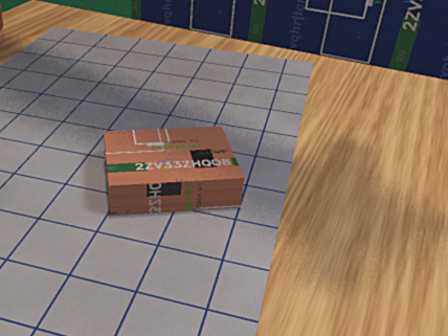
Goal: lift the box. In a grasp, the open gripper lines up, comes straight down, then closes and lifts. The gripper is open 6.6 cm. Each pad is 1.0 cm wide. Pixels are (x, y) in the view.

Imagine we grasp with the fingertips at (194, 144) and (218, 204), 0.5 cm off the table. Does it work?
Yes.
